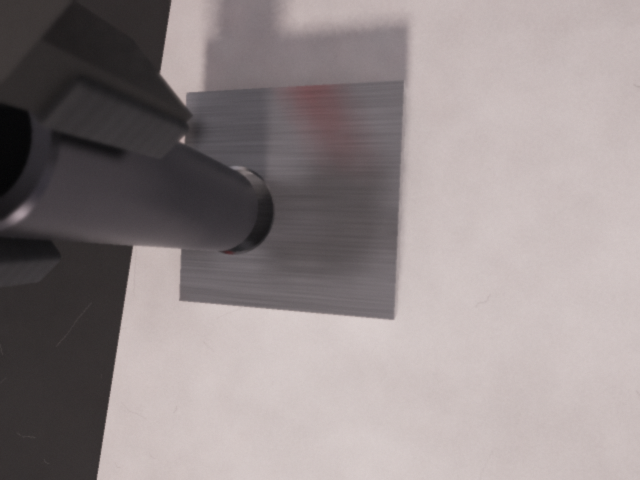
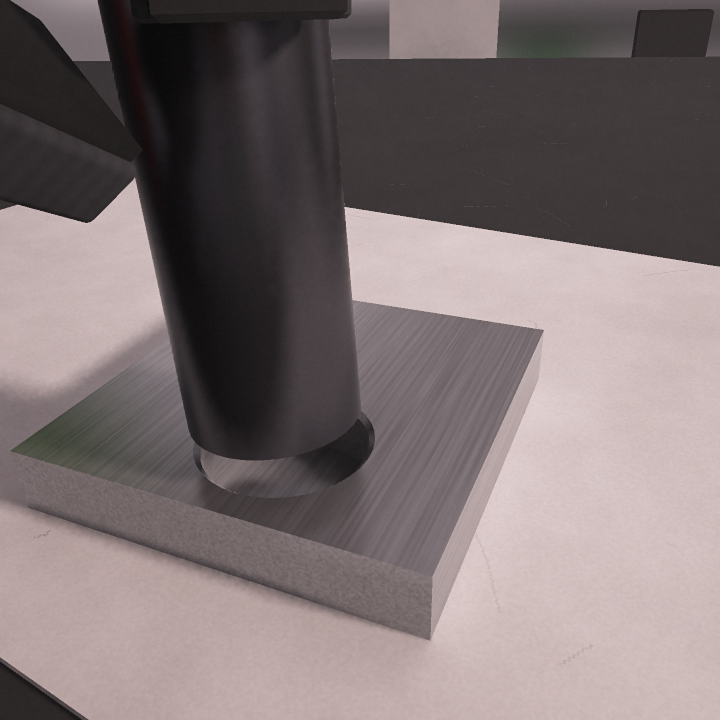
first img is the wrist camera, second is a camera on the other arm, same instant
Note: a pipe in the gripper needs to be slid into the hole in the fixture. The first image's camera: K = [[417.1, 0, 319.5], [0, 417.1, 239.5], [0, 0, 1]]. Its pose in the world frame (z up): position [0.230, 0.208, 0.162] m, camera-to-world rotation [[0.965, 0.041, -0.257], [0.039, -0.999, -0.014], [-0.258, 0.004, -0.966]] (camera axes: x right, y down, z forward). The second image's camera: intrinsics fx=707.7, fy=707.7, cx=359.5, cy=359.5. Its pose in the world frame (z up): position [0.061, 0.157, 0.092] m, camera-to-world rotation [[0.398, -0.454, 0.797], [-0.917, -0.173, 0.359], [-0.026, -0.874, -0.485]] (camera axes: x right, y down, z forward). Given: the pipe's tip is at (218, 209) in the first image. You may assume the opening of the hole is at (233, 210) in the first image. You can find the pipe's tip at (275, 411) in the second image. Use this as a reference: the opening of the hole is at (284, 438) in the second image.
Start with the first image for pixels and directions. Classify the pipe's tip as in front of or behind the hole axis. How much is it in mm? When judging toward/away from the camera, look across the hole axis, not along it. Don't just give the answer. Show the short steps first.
The first image: tip at (218, 209), hole at (233, 210)
The second image: tip at (275, 411), hole at (284, 438)
Let g be the gap along the axis, d the offset away from the first image's camera, and s the offset downward in the first image
s ≈ 0.3 mm
In the first image it looks 5.6 mm out along the axis: 0.45 g + 0.89 d = 5.6
In the second image it looks 5.1 mm out along the axis: 0.82 g - 0.45 d - 0.35 s = 5.1
Solving: g = 7.7 mm, d = 2.4 mm
So: behind, 2.4 mm
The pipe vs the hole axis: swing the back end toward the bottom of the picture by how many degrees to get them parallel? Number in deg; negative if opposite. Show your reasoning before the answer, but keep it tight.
Tip at (218, 209)
50 mm back along its center line: (126, 183)
If it were straight, that would be at (121, 195)
The difference has a component of 13.0 px toward the top of the picture
At about 3.92 px/mm, that's 13.0 / 3.92 = 3.3 mm
Its back end leans asin(3.3 / 50) = 4° that way, so its tip points toward the bottom of the picture
So: 4
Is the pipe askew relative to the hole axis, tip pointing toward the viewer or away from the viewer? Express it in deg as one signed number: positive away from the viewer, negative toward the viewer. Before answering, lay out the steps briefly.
If it were straight, the pipe would be seen about 29° from end-on
It's seen about 28° from end-on
Its back end leans 29 - 28 = 1° toward the viewer, so its tip points away from the viewer
So: 1
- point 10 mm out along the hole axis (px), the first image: (221, 208)
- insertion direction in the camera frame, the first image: [0.26, 0.00, 0.97]
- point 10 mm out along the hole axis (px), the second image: (280, 394)
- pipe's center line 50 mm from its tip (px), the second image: (233, 126)
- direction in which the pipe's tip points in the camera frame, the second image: [0.07, 0.89, 0.44]
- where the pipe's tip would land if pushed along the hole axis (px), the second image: (278, 445)
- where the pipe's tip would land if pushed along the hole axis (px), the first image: (228, 210)
